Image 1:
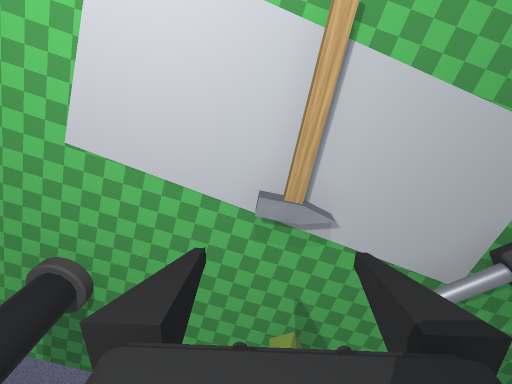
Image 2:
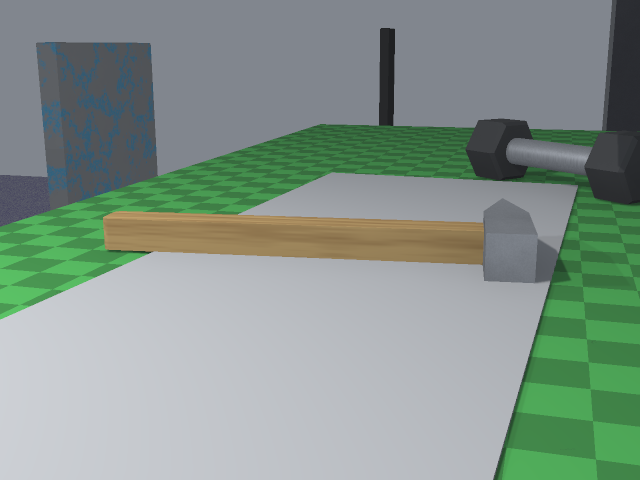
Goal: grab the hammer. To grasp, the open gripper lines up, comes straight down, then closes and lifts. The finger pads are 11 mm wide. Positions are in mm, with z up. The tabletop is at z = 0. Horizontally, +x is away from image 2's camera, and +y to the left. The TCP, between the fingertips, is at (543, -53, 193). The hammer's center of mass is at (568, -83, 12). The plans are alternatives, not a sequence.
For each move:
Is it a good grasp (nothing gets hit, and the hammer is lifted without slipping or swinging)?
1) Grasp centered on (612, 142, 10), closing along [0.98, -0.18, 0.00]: No.
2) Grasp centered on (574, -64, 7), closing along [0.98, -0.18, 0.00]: Yes.
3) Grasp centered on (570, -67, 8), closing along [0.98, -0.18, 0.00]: Yes.
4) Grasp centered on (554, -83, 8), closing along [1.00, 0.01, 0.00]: Yes.
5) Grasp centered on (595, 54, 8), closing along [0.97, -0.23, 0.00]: No.
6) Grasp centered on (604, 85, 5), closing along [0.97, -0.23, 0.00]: No.
